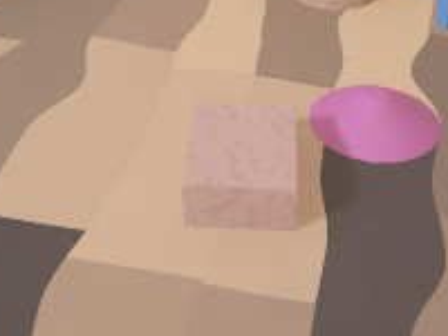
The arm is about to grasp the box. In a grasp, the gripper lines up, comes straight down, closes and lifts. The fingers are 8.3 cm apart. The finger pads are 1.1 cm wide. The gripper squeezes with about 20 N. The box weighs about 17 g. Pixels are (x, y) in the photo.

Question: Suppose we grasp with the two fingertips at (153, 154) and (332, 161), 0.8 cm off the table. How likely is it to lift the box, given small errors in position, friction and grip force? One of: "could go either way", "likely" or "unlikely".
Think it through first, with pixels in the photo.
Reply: Way in: clear.
The fingers overlap it by 1.5 cm from their tips.
Width at the pads: 4.7 cm
Once gripped, the pads press on it head-on.
Weight: about 17 g
Center of mass: (242, 163), 0.8 cm horizontally from the middle of where it's gripped
The pads can hold that.
Answer: likely
